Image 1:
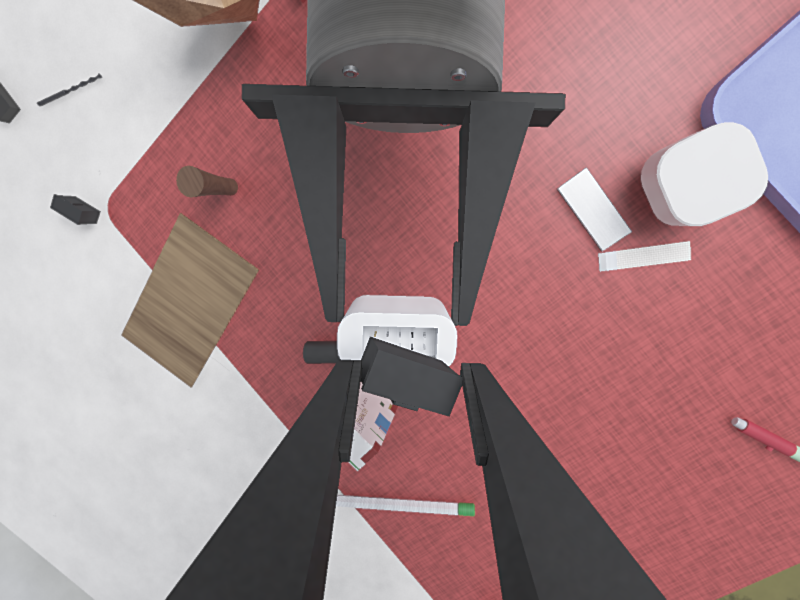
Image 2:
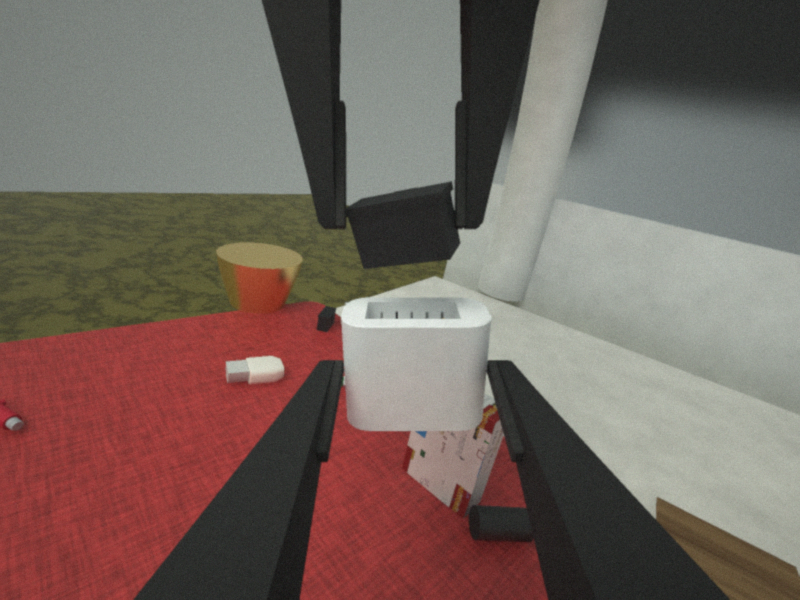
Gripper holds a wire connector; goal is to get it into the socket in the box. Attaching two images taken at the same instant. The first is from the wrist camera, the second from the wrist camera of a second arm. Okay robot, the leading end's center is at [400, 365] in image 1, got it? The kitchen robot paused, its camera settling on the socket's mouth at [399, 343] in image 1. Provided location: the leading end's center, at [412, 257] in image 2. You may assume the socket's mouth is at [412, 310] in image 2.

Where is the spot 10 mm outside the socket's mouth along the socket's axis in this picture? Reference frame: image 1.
[399, 353]
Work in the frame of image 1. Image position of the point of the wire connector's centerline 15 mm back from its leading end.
[413, 382]
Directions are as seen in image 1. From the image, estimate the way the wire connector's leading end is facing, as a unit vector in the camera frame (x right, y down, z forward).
[-0.24, -0.15, 0.96]
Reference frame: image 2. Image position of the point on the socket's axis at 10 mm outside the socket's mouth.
[412, 274]
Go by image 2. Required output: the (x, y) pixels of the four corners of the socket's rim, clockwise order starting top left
[368, 301], [455, 301], [460, 319], [364, 319]
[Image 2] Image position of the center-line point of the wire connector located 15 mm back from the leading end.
[398, 200]
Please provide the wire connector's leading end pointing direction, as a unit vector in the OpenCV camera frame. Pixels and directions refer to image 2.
[0.24, 0.88, 0.40]
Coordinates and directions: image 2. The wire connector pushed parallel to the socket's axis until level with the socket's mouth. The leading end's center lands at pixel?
[411, 306]
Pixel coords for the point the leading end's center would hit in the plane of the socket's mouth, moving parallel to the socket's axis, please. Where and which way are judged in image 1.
[400, 350]
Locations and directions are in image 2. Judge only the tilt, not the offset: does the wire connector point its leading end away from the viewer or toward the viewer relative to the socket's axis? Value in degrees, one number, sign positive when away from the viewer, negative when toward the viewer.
3
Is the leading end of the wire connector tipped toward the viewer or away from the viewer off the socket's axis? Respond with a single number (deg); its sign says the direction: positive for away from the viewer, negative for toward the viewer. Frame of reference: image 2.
3
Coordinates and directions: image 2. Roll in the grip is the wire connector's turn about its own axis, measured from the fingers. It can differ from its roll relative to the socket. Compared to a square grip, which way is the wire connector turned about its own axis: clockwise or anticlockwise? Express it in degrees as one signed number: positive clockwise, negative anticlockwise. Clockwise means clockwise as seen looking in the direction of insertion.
20
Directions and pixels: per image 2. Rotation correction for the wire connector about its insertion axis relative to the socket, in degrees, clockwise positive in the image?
-21
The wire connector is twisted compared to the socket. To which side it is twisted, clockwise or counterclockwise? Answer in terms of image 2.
Clockwise
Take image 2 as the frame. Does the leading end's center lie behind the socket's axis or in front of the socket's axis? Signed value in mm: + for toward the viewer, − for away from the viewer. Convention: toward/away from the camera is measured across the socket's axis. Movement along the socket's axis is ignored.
-2.2
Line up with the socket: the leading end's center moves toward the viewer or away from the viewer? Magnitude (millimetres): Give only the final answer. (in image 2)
toward, 2.2 mm
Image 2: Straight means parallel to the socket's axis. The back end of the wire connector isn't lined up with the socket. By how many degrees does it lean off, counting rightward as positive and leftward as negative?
-14°
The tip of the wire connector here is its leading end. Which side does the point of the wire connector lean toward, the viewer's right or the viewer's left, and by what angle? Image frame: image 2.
The viewer's right, 14°
